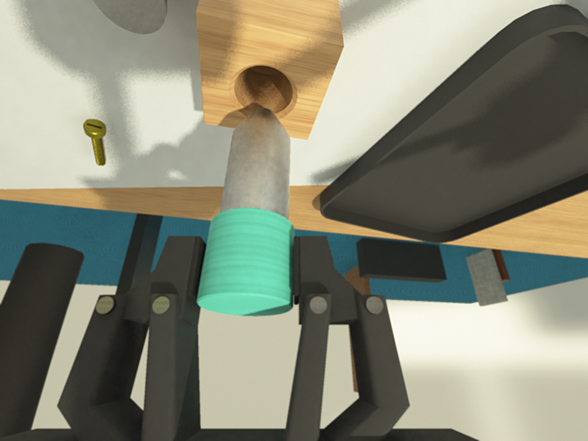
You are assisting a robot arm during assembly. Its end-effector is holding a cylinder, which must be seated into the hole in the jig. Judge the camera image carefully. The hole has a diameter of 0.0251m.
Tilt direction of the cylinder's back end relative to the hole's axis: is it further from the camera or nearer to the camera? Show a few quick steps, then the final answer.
If it were straight, the cylinder would be seen about 44° from end-on
It's seen about 41° from end-on
Its back end leans 44 - 41 = 3° nearer to the camera, so its tip points further from the camera
Final answer: nearer

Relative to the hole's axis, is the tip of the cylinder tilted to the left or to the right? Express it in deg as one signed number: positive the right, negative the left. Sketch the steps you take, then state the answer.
Tip at (263, 117)
50 mm back along its center line: (254, 214)
If it were straight, that would be at (257, 218)
The difference has a component of 3.3 px to the left
At about 2.78 px/mm, that's 3.3 / 2.78 = 1.2 mm
Its back end leans asin(1.2 / 50) = 1° that way, so its tip points to the right
Final answer: 1

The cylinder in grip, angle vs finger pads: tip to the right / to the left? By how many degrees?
right, 1°

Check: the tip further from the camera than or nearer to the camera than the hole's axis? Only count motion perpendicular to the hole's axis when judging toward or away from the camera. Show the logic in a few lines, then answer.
Tip at (263, 117), hole at (263, 95)
Gap along the axis ≈ 4.5 mm
Pushed straight in, it lands at (264, 110)
Its miss has a component of 14.4 px further from the camera
Scale that way ≈ 1.82 px/mm
Offset = 14.4 / 1.82 = 7.9 mm
Final answer: further
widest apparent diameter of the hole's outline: 60 px
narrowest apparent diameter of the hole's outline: 48 px
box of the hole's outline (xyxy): [233, 69, 292, 118]
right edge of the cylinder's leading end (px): (275, 119)
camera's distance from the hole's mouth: 13.4 cm
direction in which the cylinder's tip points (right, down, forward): [0.02, -0.87, 0.49]
